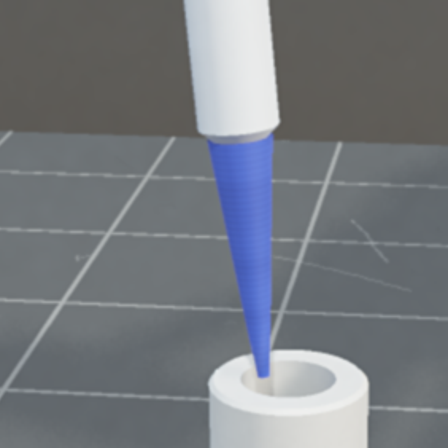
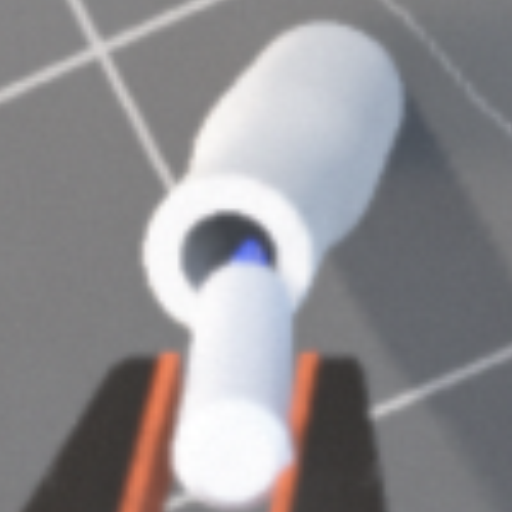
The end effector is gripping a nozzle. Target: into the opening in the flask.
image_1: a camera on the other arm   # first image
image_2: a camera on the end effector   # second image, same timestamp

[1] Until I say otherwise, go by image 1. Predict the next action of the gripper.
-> Tilt the nozzle's tail end 5.1° right and 3.0° closer to the camera, pivoting on its tip. Move the nozzle 2.2 mm right. Then guide it straight in.
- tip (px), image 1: (263, 376)
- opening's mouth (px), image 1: (288, 378)
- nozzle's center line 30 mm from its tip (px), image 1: (229, 36)
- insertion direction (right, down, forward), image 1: [0.00, 0.92, 0.38]
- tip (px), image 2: (251, 246)
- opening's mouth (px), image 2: (229, 259)
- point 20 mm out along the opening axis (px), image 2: (195, 314)
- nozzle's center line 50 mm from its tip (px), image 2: (238, 402)
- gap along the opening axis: 0.2 mm
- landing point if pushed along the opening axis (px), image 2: (251, 246)
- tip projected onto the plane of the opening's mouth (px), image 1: (263, 378)
